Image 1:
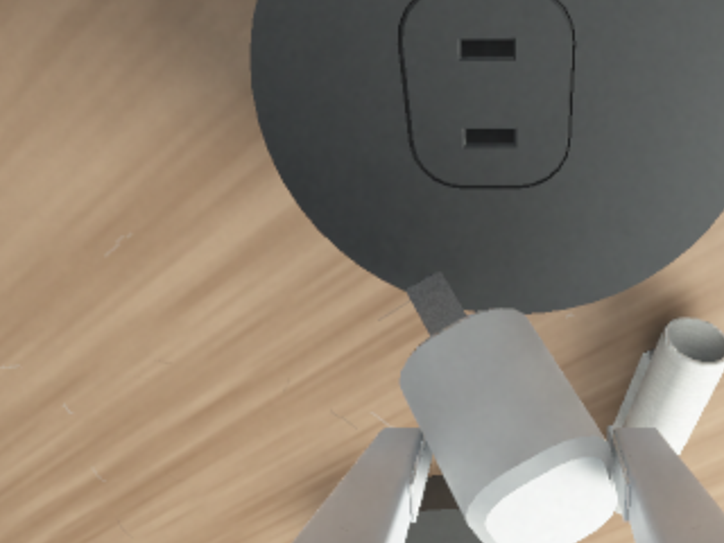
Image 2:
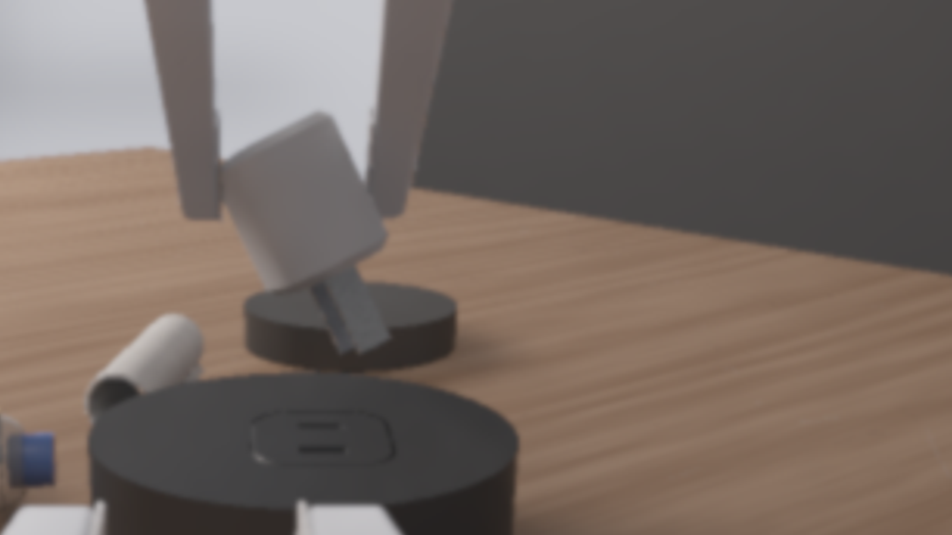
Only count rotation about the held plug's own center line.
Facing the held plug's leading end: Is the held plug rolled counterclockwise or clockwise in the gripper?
clockwise
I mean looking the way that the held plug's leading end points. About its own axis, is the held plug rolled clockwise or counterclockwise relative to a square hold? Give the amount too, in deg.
13° counterclockwise
